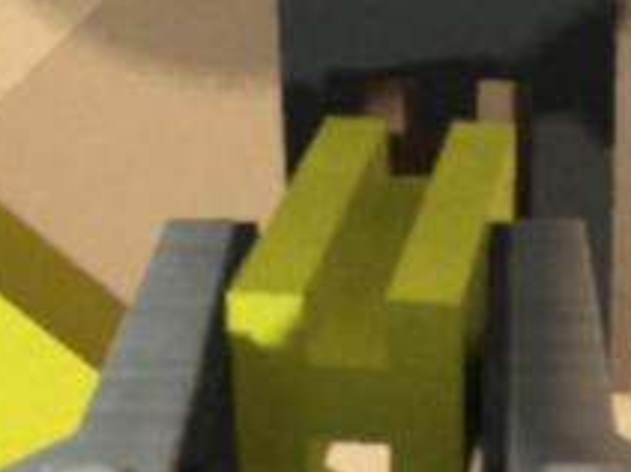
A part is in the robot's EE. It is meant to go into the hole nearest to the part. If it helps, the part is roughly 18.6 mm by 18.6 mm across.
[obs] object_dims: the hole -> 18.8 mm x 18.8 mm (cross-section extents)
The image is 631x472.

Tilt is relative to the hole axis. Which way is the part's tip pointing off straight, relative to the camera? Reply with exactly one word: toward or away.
away

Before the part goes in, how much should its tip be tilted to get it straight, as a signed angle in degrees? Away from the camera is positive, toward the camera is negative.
-2°

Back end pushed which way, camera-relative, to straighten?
Away from the camera.

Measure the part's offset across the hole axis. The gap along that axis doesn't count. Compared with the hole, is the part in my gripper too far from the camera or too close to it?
It's too close to the camera.

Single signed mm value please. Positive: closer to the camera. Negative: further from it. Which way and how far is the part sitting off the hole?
1

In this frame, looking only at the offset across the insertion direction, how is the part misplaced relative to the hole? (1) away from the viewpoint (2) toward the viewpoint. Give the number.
2

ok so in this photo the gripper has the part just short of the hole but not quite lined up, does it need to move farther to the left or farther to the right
farther to the right

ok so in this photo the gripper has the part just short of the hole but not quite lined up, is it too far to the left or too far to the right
too far to the left
